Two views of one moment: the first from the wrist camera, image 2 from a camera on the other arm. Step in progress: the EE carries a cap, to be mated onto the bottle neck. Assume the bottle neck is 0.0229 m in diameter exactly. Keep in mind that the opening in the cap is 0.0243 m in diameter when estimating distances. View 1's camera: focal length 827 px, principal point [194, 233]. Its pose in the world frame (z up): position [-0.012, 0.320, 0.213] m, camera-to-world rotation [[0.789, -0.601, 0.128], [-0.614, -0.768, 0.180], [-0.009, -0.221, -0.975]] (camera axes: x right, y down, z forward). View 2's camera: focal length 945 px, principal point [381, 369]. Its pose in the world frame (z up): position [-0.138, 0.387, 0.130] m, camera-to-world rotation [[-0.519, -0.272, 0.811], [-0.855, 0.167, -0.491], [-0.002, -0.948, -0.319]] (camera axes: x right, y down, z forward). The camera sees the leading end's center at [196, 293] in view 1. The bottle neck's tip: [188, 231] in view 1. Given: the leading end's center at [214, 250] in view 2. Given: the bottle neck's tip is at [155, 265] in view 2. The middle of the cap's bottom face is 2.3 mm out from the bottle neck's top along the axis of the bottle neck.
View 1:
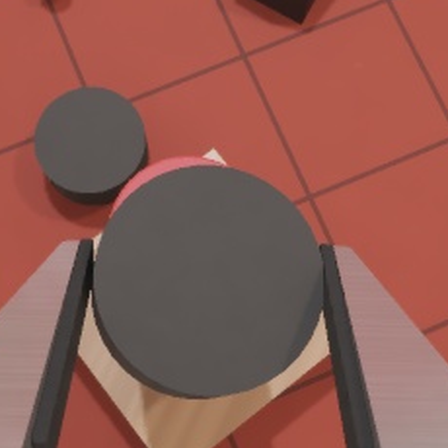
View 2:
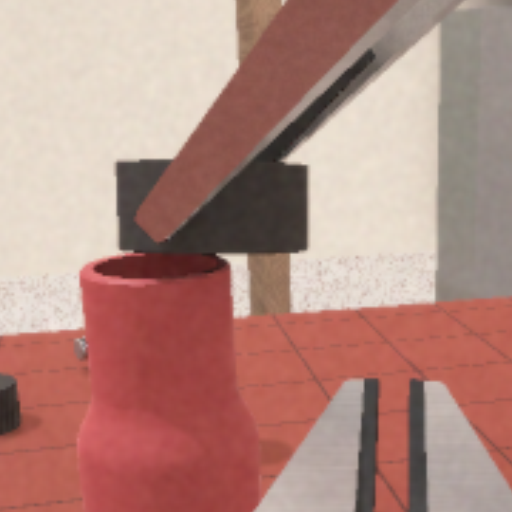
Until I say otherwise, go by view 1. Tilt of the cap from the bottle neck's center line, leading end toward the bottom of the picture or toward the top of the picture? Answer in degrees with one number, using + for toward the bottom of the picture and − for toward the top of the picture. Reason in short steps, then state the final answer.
Leading end at [196, 293]
10 mm back along its center line: [207, 280]
If it were straight, that would be at [195, 281]
The difference has a component of 0.4 px toward the top of the picture
At about 7.88 px/mm, that's 0.4 / 7.88 = 0.1 mm
Its back end leans asin(0.1 / 10) = 1° that way, so its leading end points toward the bottom of the picture
So: +1
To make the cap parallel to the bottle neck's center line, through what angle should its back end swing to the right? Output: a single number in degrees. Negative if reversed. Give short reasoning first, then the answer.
Leading end at [196, 293]
10 mm back along its center line: [207, 280]
If it were straight, that would be at [195, 281]
The difference has a component of 12.2 px to the right
At about 7.97 px/mm, that's 12.2 / 7.97 = 1.5 mm
Its back end leans asin(1.5 / 10) = 9° that way, so its leading end points to the left
So: -9
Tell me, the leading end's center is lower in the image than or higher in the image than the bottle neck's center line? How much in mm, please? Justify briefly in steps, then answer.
Leading end at [196, 293], bottle neck at [188, 231]
Gap along the axis ≈ 2.3 mm
Pushed straight on, it lands at [196, 295]
Its miss has a component of 64.0 px toward the bottom of the picture
Scale that way ≈ 6.97 px/mm
Offset = 64.0 / 6.97 = 9.2 mm
So: lower, 9.2 mm
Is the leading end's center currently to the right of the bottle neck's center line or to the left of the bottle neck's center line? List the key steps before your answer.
Leading end at [196, 293], bottle neck at [188, 231]
Gap along the axis ≈ 2.3 mm
Pushed straight on, it lands at [196, 295]
Its miss has a component of 8.3 px to the right
Scale that way ≈ 7.09 px/mm
Offset = 8.3 / 7.09 = 1.2 mm
So: right
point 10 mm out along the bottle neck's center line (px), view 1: [186, 214]
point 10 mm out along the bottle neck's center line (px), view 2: [150, 200]
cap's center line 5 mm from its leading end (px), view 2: [214, 217]
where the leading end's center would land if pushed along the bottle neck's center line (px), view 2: [215, 264]
